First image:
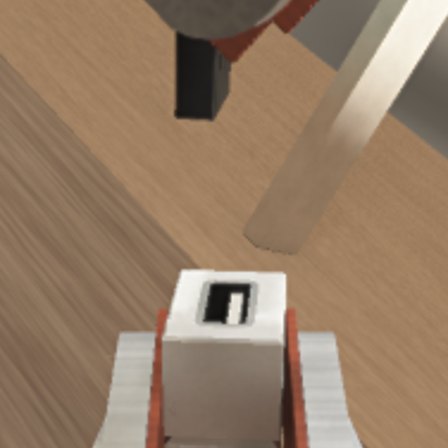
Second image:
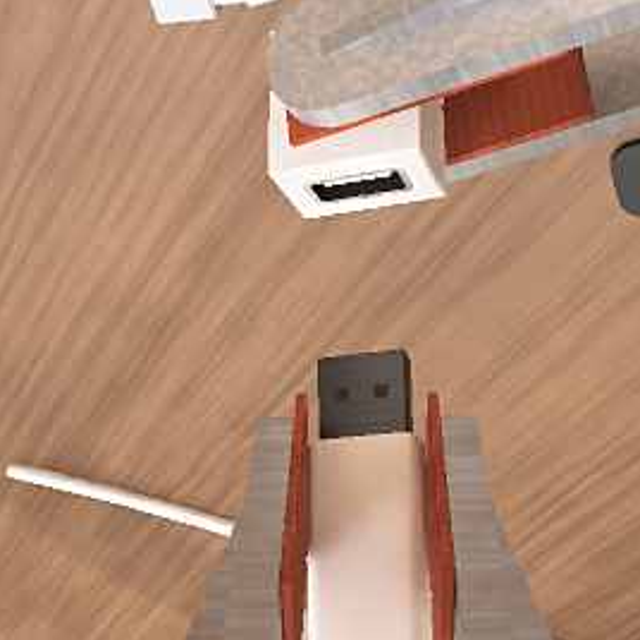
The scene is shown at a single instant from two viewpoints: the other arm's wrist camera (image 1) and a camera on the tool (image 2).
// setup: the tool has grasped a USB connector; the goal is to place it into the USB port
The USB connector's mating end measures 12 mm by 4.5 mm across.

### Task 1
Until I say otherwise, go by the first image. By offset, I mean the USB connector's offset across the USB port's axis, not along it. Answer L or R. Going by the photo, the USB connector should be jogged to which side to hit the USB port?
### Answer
R
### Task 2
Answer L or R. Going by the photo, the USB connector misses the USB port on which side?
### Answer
L
